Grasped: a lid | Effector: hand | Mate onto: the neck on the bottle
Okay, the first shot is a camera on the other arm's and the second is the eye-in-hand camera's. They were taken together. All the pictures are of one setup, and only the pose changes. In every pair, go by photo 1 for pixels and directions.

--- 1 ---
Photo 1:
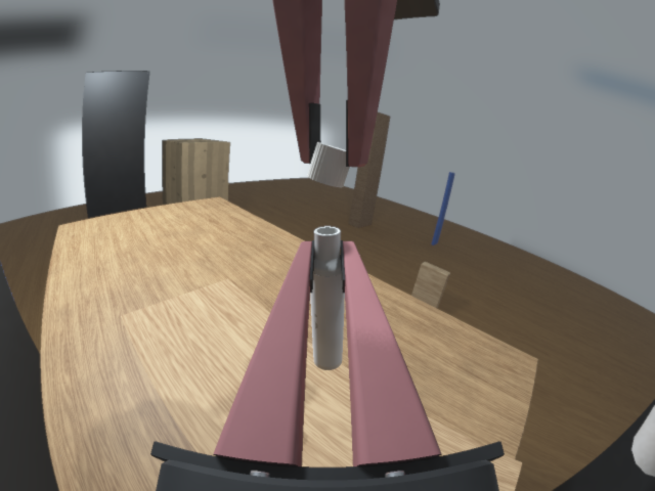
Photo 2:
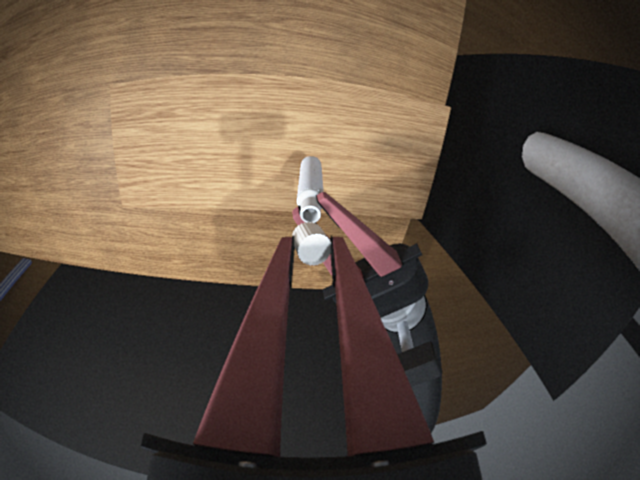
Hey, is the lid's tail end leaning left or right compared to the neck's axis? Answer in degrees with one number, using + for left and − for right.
-18

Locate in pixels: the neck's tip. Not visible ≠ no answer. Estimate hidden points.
(327, 230)

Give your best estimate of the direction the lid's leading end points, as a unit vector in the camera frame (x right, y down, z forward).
[-0.30, 0.88, 0.37]

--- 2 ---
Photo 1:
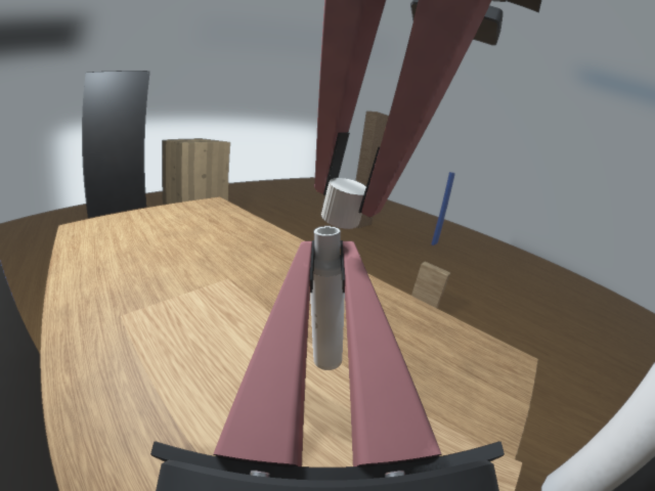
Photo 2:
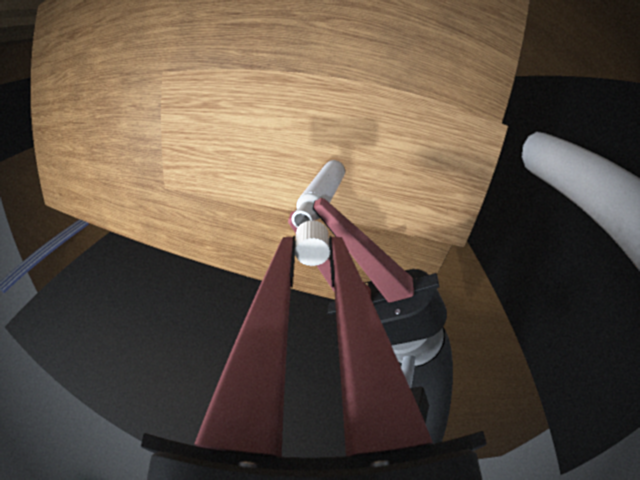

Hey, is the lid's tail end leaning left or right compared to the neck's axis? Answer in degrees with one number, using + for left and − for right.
-13

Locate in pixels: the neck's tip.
(327, 230)

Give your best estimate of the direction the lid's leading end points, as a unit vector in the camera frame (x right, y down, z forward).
[-0.22, 0.81, 0.54]

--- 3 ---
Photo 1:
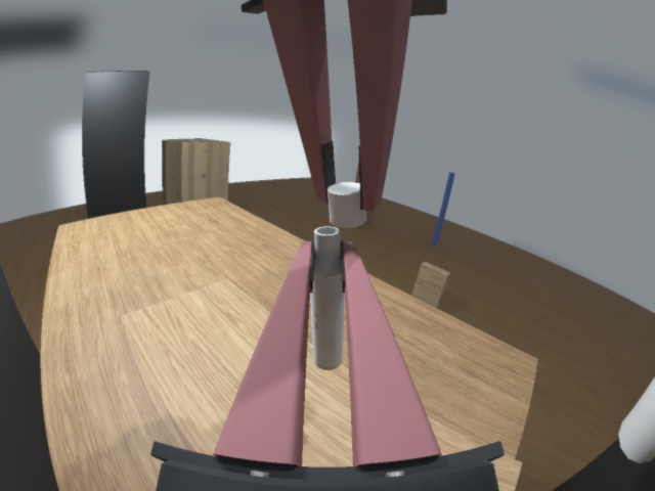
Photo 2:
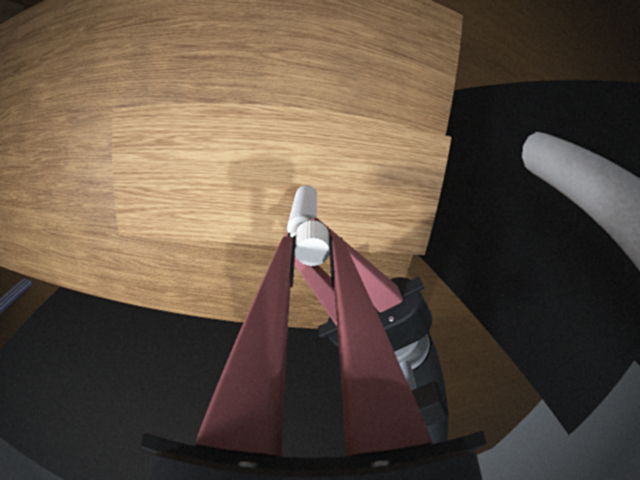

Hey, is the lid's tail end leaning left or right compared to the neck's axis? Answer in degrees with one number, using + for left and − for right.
4

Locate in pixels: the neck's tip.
(327, 230)

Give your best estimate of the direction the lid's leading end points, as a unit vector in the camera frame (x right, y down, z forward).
[0.07, 0.85, 0.52]

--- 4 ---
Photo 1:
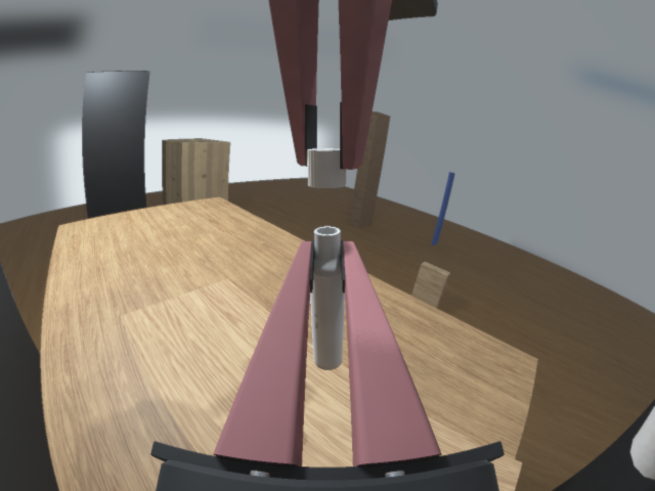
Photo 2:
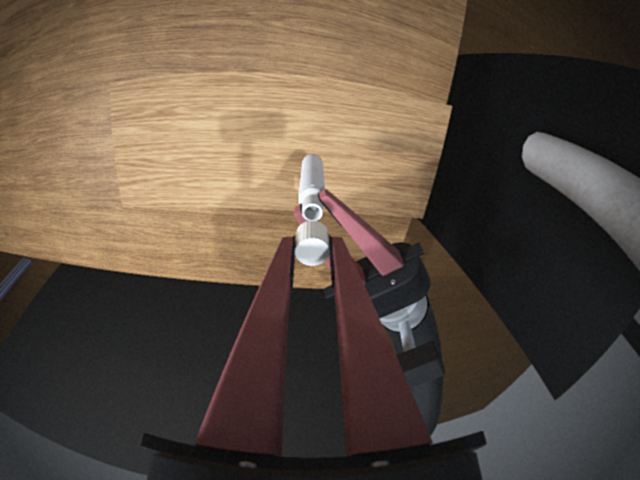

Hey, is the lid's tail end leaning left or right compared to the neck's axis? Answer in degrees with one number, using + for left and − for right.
0

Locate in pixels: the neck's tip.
(327, 230)

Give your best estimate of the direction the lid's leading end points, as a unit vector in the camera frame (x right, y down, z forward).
[0.00, 0.92, 0.39]

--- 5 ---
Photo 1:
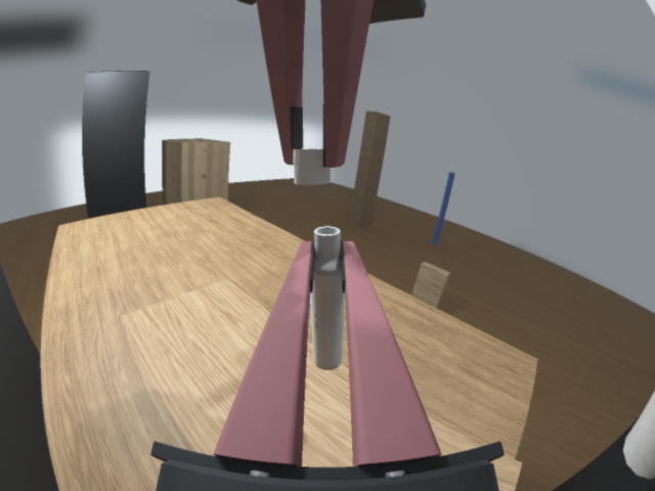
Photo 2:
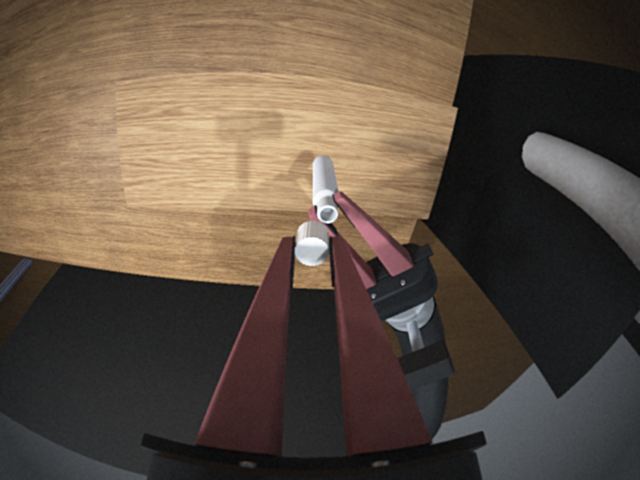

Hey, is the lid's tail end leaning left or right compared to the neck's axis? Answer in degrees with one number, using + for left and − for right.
1

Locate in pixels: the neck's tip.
(327, 230)

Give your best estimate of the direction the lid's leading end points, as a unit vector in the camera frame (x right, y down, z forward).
[0.02, 0.94, 0.35]

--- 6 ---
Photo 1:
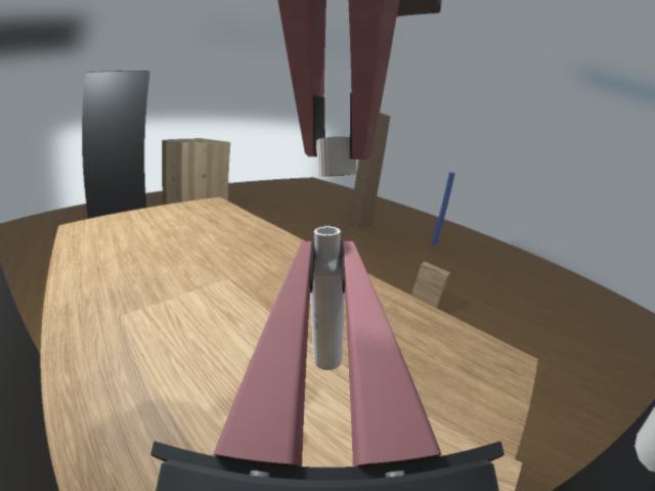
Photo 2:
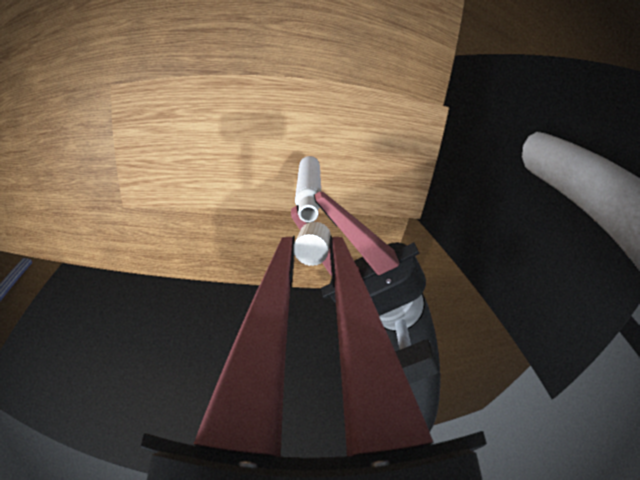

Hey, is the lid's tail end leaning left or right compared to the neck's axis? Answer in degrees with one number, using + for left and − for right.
3

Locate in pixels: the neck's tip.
(327, 230)

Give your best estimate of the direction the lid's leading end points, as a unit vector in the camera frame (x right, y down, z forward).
[0.05, 0.98, 0.19]
